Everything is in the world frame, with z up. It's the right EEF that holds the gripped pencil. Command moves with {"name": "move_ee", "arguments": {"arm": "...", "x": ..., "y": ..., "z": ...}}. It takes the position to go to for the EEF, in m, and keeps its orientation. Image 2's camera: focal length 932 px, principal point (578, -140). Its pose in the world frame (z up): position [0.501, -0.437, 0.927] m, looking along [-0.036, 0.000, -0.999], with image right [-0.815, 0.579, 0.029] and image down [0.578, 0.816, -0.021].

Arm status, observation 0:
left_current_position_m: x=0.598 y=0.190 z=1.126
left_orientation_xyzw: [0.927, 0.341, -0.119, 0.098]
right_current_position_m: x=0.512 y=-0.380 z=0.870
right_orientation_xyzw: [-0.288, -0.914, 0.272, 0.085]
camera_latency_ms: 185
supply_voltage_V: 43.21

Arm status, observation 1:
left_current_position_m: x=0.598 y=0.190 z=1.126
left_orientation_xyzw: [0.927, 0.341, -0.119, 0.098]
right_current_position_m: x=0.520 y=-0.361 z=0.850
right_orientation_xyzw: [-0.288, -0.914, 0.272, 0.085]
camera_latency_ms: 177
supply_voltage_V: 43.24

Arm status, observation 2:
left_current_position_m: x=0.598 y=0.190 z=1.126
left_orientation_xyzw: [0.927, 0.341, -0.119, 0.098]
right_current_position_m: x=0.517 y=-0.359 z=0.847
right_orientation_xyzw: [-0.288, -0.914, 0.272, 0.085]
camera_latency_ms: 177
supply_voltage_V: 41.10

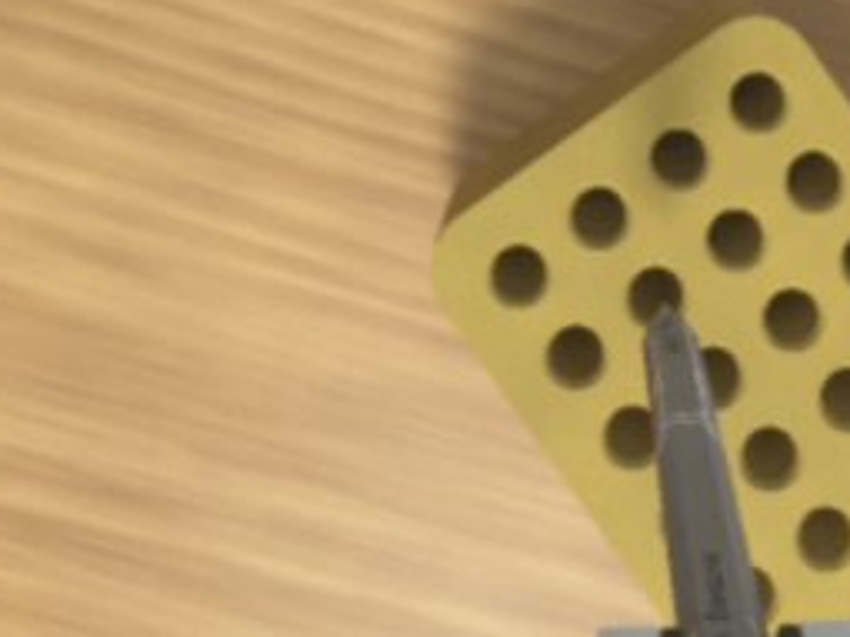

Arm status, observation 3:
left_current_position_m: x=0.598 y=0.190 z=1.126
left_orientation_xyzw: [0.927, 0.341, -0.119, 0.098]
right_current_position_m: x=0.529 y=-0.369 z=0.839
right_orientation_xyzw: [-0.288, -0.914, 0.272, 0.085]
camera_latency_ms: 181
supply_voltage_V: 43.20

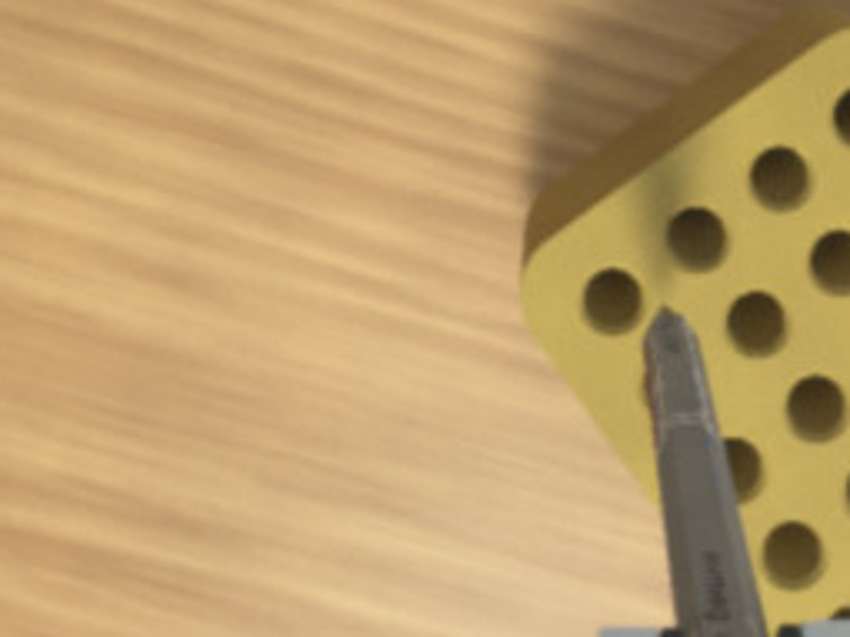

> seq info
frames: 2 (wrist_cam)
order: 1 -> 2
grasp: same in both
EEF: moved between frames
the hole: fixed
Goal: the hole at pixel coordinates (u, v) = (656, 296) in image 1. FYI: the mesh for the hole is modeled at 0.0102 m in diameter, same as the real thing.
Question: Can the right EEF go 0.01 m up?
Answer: {"name": "move_ee", "arguments": {"arm": "right", "x": 0.529, "y": -0.369, "z": 0.849}}
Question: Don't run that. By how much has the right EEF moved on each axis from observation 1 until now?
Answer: x=0.009 y=-0.008 z=-0.011
